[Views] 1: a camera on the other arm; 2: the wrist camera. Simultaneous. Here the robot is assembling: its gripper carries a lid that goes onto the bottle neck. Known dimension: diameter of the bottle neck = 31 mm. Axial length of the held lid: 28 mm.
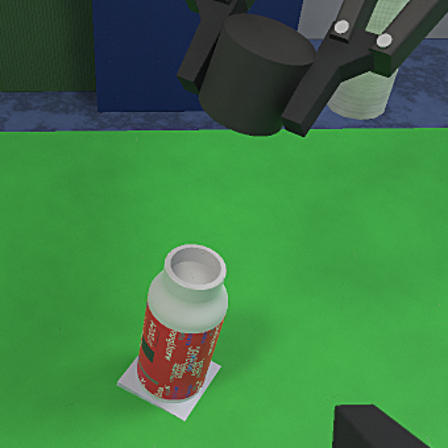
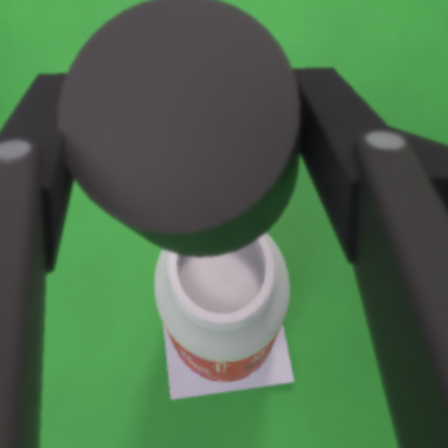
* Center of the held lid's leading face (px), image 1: (240,109)
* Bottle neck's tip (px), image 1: (195,265)
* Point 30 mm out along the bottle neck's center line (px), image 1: (206,220)
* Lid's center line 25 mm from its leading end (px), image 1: (267,47)
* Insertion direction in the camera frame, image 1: [-0.10, 0.62, 0.78]
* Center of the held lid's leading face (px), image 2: (201,152)
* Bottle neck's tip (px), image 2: (220,264)
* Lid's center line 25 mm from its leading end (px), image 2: (178,110)
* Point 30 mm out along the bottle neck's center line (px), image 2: (220,235)
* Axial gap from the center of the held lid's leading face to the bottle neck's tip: 87.9 mm
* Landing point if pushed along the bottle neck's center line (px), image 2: (210,267)
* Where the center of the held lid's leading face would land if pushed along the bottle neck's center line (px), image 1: (201,267)
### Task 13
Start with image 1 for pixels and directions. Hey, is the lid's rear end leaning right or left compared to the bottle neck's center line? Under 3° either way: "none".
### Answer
Right
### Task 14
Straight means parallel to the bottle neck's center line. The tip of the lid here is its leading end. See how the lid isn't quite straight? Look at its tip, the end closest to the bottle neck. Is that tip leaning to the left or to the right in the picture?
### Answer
Left
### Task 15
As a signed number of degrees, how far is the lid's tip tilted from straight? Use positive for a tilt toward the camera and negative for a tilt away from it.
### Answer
+3.7°
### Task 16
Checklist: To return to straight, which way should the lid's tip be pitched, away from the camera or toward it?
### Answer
The tip should be pitched 3.7° away from the camera.
